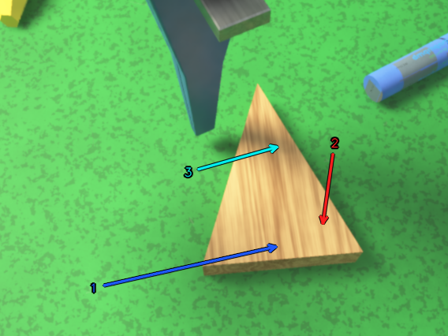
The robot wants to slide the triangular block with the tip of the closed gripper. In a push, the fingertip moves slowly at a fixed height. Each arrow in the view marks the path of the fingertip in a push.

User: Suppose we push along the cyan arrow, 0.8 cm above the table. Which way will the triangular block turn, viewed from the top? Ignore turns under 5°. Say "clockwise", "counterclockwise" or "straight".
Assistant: clockwise

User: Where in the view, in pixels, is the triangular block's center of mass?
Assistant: (272, 201)

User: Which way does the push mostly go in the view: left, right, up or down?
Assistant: right

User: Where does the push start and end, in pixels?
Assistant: From (198, 169) to (277, 147)
